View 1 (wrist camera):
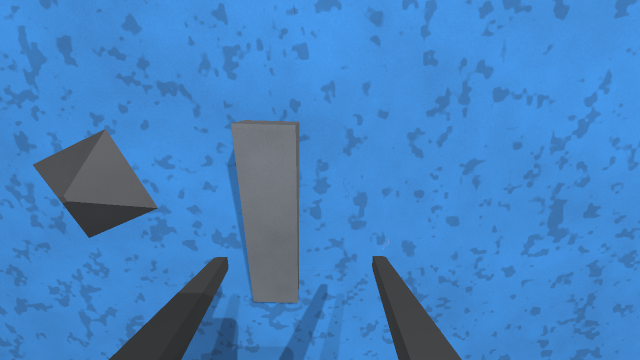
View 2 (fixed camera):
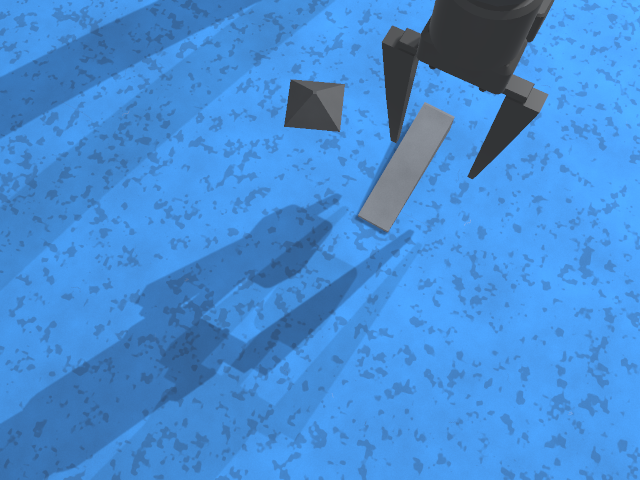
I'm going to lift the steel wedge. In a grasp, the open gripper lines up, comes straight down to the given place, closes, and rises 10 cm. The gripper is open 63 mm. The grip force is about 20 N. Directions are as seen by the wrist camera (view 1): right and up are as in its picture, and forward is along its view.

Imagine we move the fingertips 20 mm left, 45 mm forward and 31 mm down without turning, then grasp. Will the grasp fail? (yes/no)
yes

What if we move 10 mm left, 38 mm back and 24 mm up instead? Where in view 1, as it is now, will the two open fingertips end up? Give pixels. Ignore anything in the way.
(146, 221) and (364, 219)

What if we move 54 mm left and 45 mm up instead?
(105, 158) and (249, 156)
